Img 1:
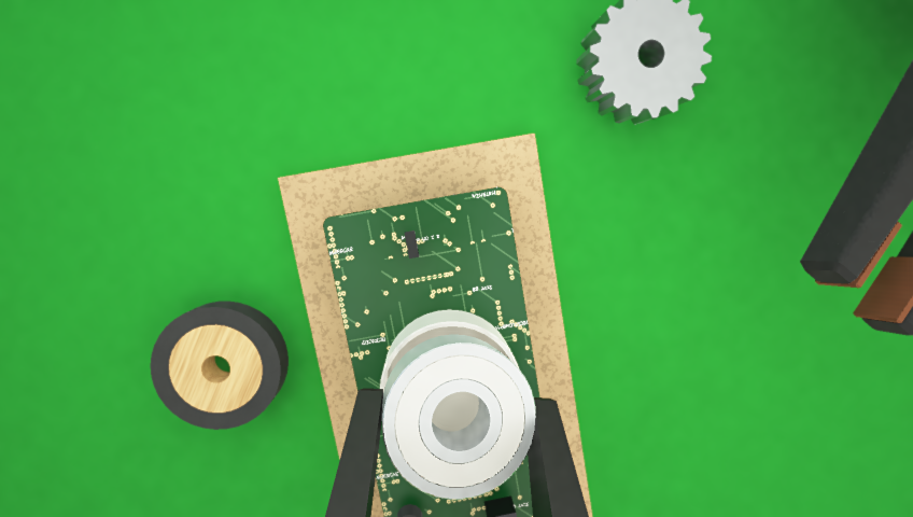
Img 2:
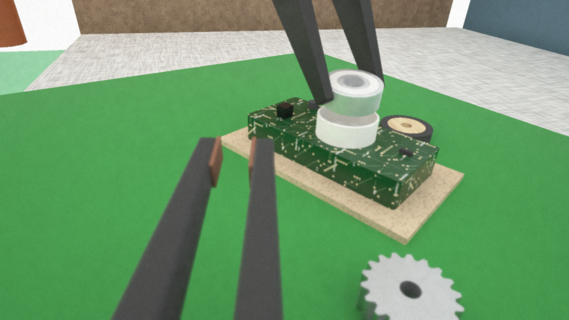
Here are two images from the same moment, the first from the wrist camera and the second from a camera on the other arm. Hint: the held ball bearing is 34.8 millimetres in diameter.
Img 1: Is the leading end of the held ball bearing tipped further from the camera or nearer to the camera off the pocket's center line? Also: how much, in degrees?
further, 6°
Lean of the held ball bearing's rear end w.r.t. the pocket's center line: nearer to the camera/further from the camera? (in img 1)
nearer
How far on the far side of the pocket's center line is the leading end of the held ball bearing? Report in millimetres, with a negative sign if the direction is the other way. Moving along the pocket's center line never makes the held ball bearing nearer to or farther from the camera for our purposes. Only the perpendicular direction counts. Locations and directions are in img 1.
0
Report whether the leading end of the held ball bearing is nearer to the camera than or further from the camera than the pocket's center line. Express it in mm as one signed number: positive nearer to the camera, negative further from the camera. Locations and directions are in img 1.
0
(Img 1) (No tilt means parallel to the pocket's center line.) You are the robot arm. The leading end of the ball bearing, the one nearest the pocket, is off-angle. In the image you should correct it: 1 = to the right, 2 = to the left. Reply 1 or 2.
1
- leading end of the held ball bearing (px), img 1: x=452, y=404
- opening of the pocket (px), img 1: x=451, y=391
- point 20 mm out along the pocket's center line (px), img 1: x=455, y=426
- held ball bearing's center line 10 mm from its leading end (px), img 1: x=459, y=417
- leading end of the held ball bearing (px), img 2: x=350, y=101
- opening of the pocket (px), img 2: x=348, y=114
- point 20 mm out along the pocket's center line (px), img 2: x=352, y=82
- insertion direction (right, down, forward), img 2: [-0.03, 0.86, 0.51]
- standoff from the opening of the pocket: 8 mm
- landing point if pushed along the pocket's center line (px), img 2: x=348, y=114
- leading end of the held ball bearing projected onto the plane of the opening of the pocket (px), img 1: x=451, y=391
